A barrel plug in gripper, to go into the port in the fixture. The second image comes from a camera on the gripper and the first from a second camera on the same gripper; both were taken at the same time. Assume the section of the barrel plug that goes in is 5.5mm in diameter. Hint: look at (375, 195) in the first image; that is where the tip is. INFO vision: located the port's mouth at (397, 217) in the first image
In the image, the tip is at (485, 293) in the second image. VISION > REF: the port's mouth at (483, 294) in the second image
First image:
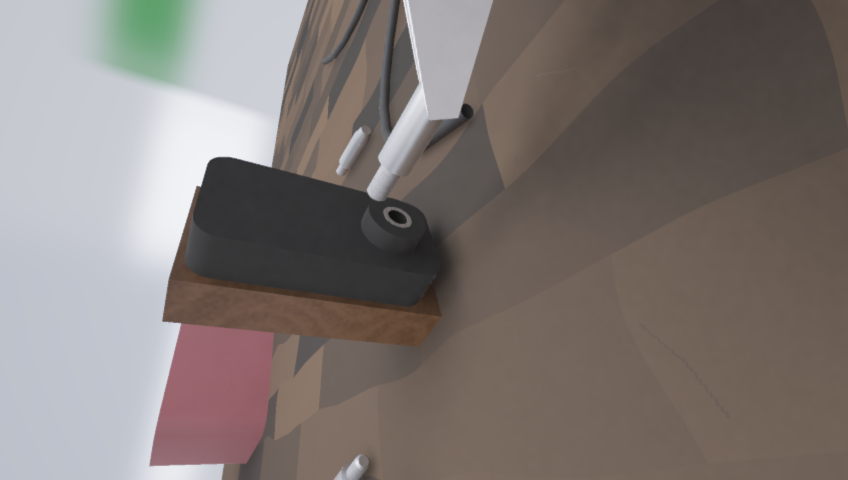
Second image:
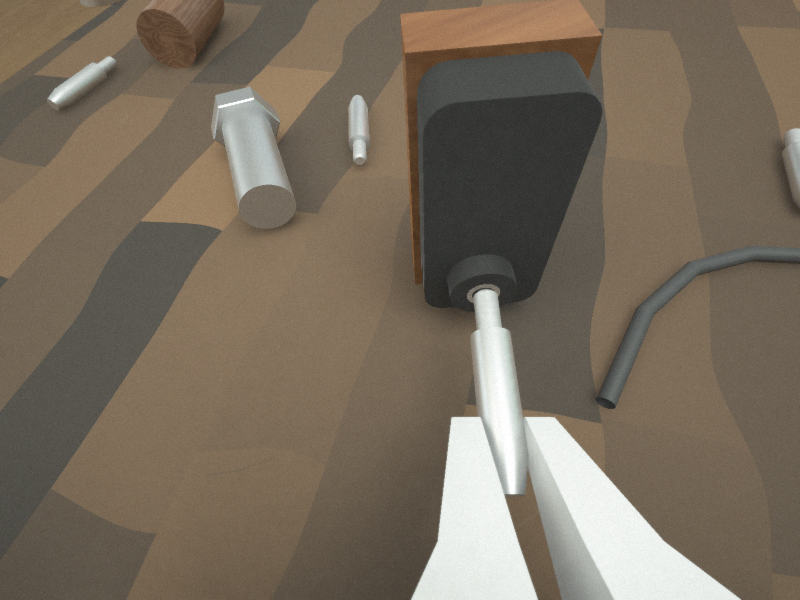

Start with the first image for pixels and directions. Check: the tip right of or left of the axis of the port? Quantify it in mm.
Left, 7.9 mm
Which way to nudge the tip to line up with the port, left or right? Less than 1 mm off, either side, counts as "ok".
Right
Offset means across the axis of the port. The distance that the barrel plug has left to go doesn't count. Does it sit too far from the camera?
No.
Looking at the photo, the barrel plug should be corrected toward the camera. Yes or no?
No
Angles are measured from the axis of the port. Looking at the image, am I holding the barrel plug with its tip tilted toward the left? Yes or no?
Yes
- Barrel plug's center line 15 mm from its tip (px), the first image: (401, 151)
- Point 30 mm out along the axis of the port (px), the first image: (446, 126)
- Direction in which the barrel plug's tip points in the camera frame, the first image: [-0.50, 0.65, 0.57]
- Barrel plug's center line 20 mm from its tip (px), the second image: (494, 374)
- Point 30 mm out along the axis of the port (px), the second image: (505, 405)
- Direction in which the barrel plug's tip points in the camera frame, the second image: [0.00, -0.87, 0.50]
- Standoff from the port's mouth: 6.2 mm
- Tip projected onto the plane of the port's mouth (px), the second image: (480, 272)
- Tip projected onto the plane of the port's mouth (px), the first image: (367, 213)
